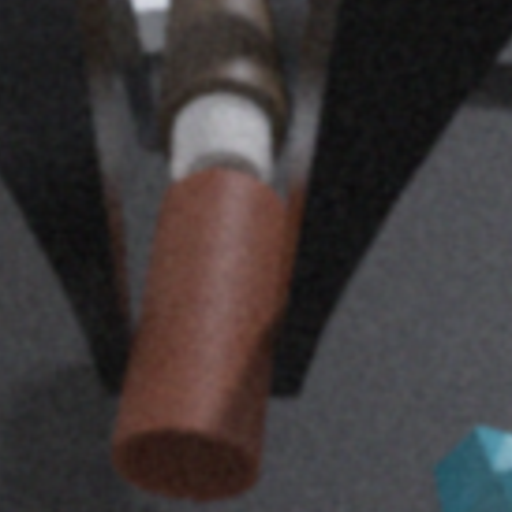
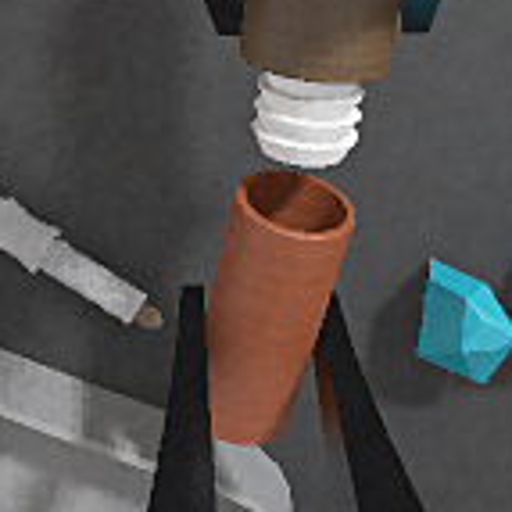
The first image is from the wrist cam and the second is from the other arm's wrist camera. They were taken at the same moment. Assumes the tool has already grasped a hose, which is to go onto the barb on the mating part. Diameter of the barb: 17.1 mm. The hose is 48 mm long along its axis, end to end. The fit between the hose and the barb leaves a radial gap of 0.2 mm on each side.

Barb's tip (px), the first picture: (222, 181)
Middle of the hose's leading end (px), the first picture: (223, 212)
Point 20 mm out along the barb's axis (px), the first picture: (222, 256)
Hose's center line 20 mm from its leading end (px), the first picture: (208, 306)
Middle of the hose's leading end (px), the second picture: (296, 201)
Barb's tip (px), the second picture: (302, 150)
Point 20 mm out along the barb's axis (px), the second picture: (288, 259)
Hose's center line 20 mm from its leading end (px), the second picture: (269, 296)
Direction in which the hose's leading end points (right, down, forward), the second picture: [0.25, -0.84, -0.47]
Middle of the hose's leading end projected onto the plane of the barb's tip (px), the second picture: (302, 150)
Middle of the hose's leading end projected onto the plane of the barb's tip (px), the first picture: (222, 180)
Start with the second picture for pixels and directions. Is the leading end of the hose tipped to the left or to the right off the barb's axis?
Right
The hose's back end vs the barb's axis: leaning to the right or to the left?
Left
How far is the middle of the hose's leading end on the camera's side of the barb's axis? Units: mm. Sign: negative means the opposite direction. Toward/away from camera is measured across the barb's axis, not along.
0.2
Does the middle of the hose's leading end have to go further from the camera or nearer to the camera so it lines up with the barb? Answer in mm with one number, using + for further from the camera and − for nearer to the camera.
0.2
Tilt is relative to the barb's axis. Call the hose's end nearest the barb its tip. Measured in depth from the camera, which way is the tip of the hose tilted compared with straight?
Toward the camera
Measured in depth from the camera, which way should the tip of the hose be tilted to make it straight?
Away from the camera
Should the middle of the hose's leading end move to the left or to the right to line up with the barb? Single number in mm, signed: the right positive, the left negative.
-0.1
